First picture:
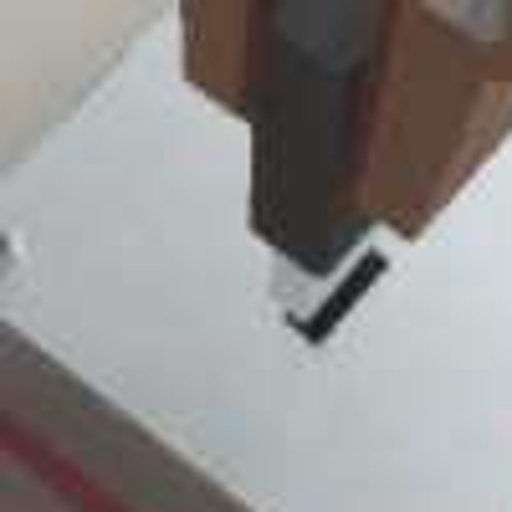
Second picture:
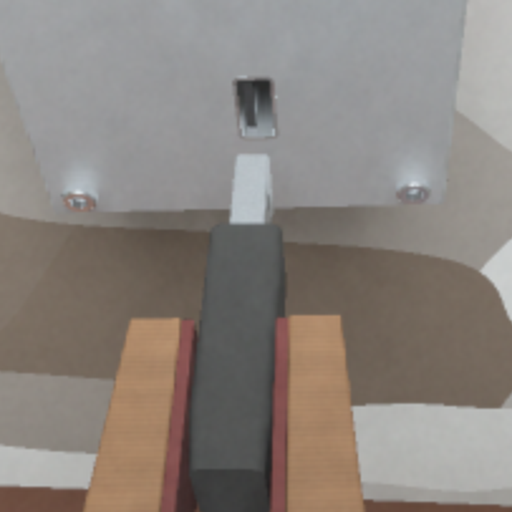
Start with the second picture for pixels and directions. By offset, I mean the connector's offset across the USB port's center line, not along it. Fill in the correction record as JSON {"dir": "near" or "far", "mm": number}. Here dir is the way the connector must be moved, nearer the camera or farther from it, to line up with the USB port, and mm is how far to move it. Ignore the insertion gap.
{"dir": "near", "mm": 3.4}

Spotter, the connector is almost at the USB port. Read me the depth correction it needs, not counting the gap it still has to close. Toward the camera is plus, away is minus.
+3.4 mm

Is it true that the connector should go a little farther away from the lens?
No
